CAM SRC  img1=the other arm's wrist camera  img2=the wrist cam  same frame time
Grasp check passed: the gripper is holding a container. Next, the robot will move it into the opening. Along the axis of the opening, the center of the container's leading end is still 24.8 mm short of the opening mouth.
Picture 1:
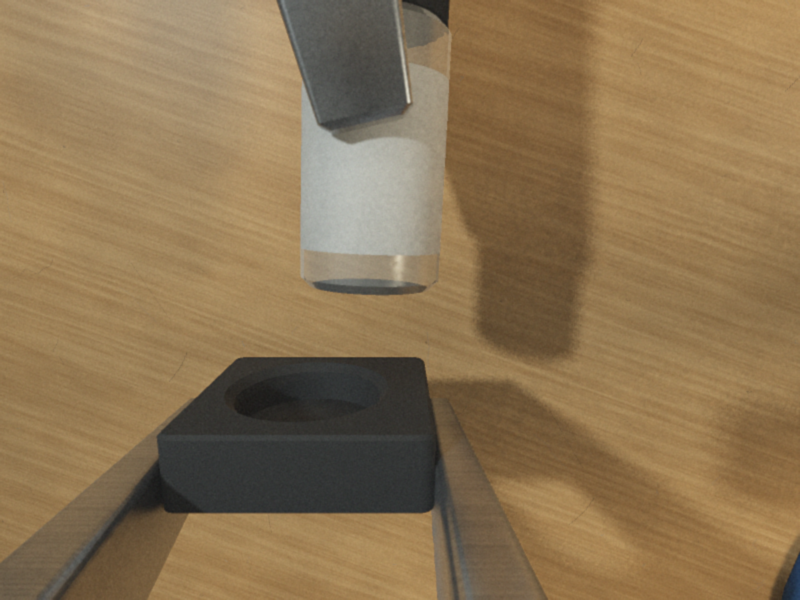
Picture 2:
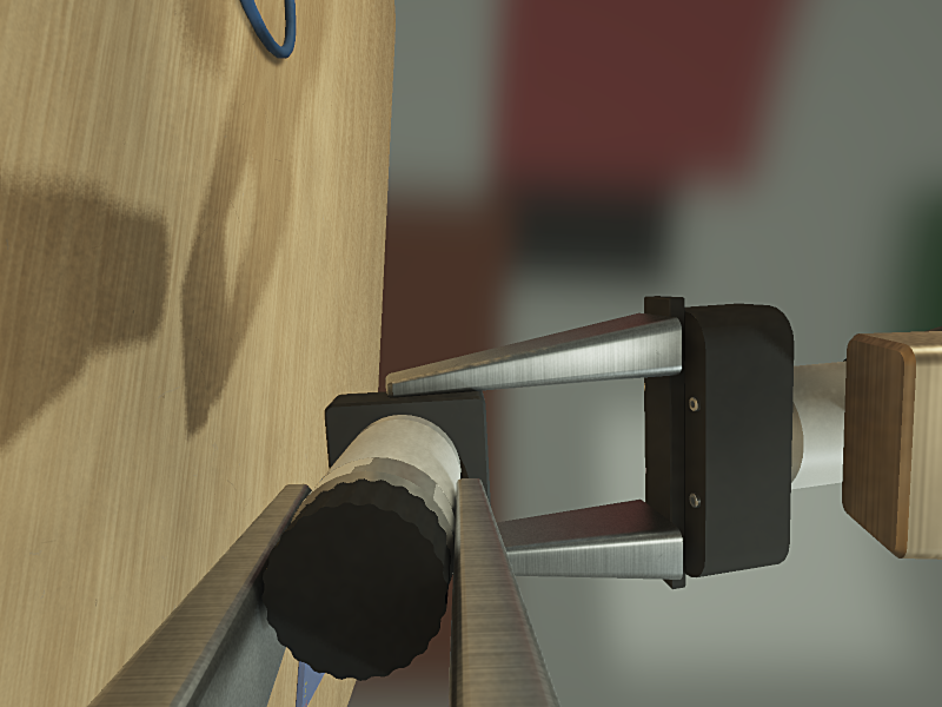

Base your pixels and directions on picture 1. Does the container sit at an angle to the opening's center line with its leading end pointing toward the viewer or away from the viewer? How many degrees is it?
toward, 1°

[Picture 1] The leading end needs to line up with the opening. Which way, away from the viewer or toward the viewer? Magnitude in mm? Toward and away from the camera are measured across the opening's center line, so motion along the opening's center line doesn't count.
away, 3 mm

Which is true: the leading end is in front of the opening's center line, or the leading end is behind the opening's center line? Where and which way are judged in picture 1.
in front

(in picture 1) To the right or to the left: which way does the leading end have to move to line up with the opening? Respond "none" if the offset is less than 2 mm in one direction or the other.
left

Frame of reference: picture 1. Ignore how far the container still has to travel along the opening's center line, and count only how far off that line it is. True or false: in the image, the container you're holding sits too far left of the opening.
False

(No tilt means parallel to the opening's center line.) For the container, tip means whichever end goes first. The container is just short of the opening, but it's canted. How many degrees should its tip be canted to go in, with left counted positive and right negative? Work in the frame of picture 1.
-3°

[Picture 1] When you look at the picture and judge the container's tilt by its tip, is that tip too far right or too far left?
The tip is too far left.
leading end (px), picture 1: (369, 285)
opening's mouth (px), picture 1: (308, 387)
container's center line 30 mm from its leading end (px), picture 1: (374, 148)
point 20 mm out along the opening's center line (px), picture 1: (305, 305)
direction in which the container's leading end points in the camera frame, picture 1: [-0.04, 0.99, 0.16]
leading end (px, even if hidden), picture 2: (403, 469)
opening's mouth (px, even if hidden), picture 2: (409, 489)
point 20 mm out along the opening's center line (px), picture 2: (403, 515)
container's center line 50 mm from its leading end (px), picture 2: (372, 548)
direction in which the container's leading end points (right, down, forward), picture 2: [0.00, -0.09, 1.00]
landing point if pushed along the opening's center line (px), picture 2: (410, 443)
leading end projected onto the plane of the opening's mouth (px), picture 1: (371, 389)

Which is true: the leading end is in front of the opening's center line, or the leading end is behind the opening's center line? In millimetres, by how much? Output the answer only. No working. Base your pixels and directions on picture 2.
in front, 15 mm
